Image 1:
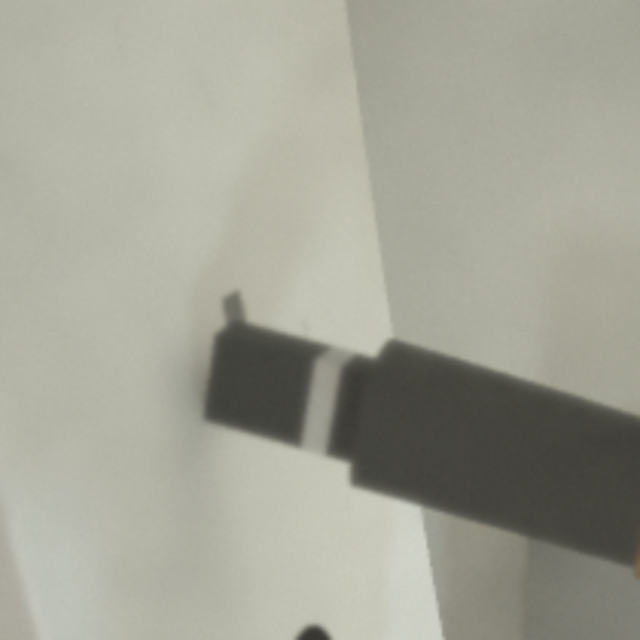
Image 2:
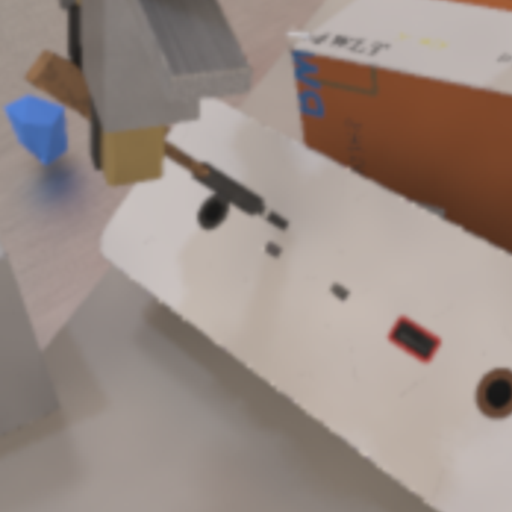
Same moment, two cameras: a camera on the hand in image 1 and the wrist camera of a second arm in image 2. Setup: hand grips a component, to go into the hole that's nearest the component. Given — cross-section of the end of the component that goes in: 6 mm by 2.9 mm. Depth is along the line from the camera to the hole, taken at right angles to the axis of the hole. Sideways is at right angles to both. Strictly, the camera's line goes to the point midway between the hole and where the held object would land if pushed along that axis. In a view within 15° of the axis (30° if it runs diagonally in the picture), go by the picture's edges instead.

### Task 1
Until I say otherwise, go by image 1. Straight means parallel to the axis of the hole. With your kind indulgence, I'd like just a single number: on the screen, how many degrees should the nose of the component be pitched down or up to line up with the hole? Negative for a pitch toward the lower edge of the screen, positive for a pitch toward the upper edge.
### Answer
-20°
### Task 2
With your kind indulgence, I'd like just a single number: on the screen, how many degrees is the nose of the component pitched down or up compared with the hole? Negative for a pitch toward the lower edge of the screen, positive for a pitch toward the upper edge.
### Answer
+20°
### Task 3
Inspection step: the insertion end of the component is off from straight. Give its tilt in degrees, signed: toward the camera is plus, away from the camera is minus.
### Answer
4°
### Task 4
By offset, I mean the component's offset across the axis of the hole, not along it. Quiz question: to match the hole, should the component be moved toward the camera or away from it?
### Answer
Away from it
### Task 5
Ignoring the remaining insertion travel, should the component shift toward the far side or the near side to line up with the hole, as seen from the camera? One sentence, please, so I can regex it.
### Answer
It should shift toward the far side.
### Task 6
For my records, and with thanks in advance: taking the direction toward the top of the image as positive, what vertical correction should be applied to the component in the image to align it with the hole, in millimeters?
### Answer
+1.8 mm
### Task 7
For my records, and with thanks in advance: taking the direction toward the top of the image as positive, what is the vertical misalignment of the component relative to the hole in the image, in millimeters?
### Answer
-1.8 mm
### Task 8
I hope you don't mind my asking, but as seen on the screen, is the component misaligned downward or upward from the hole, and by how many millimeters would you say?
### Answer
Downward, 1.8 mm
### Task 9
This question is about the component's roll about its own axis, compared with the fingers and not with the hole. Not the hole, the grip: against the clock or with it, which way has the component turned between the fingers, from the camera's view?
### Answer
against
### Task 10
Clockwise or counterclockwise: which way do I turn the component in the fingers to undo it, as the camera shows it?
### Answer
clockwise
